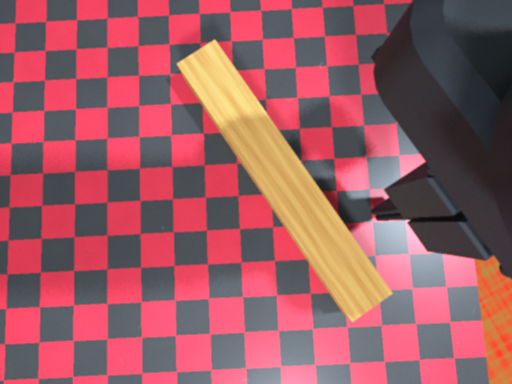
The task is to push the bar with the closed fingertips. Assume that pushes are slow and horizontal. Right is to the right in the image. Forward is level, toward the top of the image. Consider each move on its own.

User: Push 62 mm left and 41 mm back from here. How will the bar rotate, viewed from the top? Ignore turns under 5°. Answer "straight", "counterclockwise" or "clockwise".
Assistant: clockwise

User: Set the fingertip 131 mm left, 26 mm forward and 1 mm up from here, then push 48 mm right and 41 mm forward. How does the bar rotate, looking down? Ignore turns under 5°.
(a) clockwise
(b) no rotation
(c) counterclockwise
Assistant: a

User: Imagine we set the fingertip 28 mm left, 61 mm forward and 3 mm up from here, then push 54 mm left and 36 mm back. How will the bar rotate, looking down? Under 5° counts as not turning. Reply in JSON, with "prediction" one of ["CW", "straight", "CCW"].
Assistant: {"prediction": "CCW"}

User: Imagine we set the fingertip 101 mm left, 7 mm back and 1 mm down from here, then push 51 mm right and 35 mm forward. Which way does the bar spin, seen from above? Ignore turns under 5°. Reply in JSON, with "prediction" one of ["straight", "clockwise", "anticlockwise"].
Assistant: {"prediction": "clockwise"}

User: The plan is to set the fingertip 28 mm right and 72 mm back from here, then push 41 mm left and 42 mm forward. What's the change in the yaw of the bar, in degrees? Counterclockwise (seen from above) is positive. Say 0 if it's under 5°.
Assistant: 0

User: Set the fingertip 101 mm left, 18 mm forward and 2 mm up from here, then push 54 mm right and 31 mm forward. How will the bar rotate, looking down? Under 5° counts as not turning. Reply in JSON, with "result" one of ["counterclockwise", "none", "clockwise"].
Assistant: {"result": "clockwise"}

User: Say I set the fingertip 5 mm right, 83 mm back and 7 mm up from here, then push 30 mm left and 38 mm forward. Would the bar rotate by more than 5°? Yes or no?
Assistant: No

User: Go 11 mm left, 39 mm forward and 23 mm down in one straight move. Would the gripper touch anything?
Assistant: Yes
